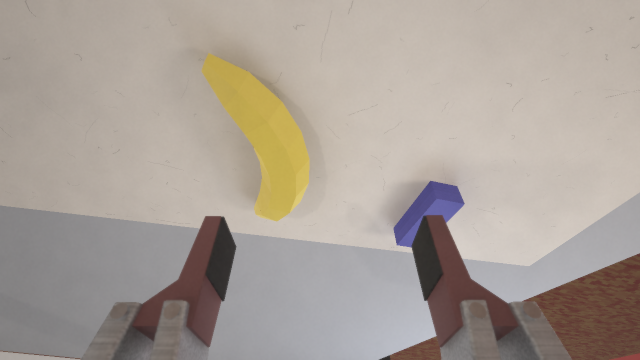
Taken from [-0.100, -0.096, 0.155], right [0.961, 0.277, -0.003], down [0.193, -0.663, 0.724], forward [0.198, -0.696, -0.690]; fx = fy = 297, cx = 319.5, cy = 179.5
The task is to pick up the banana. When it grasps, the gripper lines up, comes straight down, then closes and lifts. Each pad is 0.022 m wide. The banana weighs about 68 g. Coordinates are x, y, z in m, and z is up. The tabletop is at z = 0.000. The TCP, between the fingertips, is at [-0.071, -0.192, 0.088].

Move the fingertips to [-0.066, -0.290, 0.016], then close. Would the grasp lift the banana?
No.
